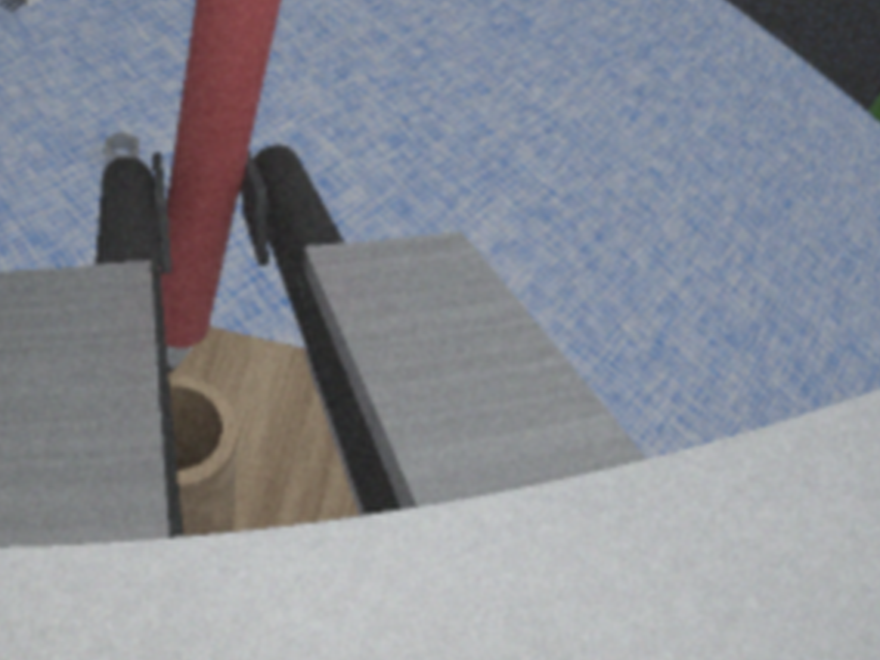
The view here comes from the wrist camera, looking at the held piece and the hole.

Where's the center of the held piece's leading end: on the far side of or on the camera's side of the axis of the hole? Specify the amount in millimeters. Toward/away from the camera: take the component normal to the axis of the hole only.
9.5 mm to the far side
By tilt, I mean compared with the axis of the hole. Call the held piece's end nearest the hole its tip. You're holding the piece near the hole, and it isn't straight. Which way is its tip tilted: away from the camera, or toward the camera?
toward
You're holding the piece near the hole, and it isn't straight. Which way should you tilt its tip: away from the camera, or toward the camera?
away
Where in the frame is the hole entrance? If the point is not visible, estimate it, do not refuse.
(174, 427)
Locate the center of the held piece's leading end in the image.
(170, 371)
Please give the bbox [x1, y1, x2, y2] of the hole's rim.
[126, 386, 222, 470]
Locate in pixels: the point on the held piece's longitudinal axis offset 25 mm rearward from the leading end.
(185, 290)
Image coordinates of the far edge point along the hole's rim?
(170, 386)
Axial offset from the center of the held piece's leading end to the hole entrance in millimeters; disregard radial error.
5.2 mm
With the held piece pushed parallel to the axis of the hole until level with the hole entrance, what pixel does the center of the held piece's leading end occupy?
(172, 384)
